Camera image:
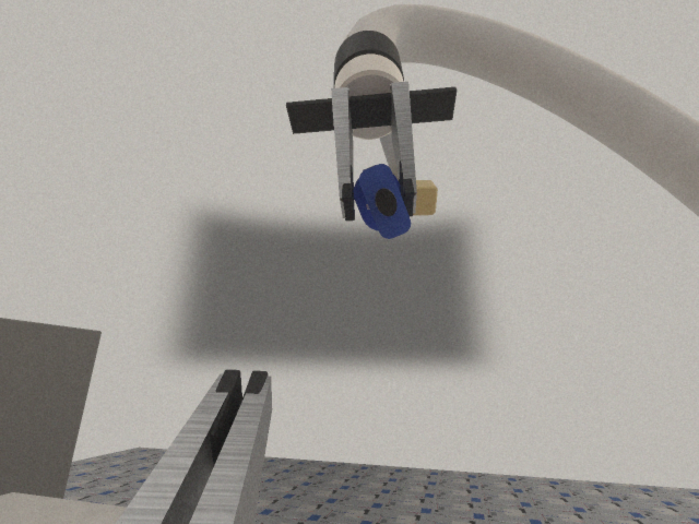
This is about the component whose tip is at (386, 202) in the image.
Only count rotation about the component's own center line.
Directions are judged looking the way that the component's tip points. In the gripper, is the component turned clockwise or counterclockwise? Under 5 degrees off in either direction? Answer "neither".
Clockwise
